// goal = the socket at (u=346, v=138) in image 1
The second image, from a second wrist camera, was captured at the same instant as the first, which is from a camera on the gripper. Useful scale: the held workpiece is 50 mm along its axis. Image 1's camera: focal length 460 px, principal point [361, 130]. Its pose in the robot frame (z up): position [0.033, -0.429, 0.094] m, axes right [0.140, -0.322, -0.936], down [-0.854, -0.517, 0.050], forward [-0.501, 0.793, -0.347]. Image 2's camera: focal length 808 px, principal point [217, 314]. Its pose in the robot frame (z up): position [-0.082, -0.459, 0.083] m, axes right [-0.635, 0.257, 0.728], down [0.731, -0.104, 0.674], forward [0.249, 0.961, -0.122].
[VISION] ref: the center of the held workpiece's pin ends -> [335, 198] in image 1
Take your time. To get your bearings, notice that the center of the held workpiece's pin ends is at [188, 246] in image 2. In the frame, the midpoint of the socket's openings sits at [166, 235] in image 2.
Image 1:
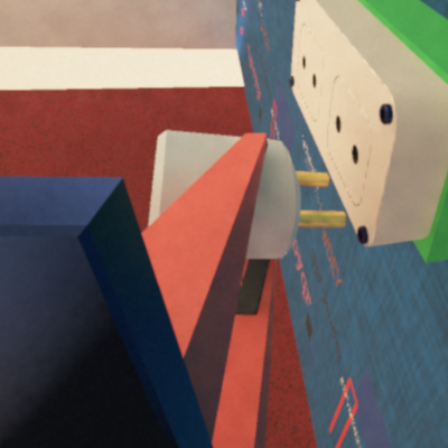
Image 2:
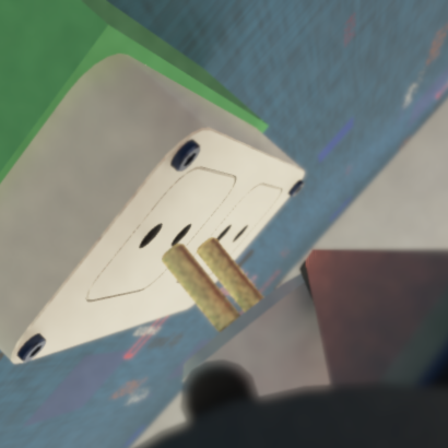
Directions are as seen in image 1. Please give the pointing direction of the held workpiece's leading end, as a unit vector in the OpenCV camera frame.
[0.91, 0.10, 0.40]
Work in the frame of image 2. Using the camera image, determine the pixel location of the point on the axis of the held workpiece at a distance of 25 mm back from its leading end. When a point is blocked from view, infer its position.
[282, 363]
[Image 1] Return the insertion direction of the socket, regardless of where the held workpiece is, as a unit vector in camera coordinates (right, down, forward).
[0.94, -0.05, 0.35]
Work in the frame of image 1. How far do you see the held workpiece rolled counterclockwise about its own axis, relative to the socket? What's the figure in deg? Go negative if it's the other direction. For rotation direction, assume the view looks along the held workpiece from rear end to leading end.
2
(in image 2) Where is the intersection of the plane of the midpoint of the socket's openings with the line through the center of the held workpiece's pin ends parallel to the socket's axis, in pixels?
[147, 208]
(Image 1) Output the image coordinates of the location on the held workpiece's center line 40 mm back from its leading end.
[192, 192]
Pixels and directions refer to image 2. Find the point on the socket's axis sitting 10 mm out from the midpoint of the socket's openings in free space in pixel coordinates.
[203, 269]
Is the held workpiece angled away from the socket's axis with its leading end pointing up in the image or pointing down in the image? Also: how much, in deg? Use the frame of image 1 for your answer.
Down, 8°
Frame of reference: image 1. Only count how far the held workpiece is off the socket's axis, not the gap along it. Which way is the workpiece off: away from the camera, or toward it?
toward
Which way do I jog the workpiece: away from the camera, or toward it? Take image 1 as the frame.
away
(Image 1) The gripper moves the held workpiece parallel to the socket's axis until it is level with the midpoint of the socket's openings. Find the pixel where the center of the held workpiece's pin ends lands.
[365, 195]
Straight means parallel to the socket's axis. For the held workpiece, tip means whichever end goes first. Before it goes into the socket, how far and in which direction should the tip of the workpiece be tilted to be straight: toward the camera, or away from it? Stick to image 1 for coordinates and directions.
4° toward the camera
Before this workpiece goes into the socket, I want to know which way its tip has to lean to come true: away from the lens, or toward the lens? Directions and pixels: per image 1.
Toward the lens
